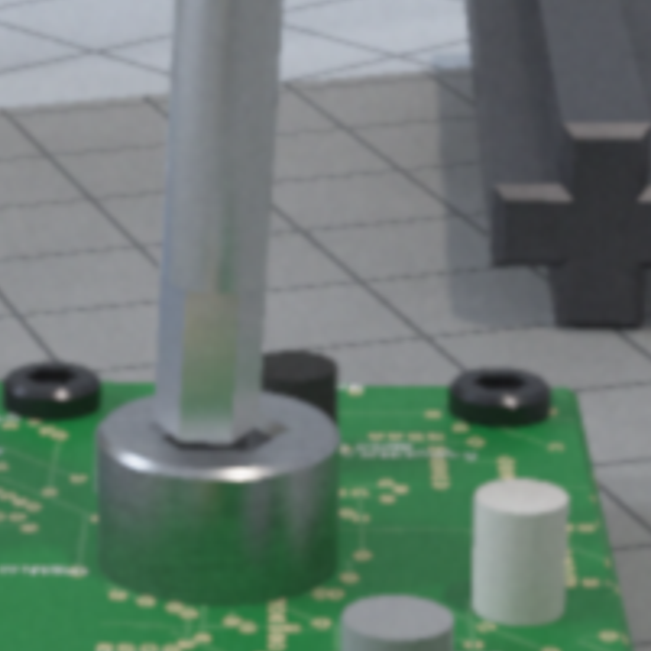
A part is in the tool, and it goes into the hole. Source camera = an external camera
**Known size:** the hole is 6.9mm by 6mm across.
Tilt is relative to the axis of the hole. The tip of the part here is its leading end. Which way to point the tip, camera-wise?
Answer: Toward the camera.

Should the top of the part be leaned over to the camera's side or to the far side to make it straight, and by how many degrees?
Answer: To the far side, 5 degrees.

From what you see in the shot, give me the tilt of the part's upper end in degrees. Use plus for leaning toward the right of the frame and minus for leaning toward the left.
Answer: 3°

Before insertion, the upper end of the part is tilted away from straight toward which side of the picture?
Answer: Right

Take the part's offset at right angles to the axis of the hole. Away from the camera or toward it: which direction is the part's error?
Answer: Toward the camera.

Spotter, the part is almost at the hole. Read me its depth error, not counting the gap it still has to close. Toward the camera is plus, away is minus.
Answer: +1 mm

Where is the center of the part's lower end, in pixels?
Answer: (205, 427)

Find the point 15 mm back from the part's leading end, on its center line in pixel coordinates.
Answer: (218, 193)

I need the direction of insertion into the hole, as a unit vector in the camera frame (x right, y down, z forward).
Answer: [0.04, 0.95, 0.31]

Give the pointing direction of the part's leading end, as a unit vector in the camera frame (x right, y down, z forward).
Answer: [0.00, 0.92, 0.39]

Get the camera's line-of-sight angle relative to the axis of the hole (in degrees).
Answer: 69

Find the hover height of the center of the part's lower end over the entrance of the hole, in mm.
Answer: 0

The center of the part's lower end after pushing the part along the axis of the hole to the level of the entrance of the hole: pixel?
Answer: (205, 433)
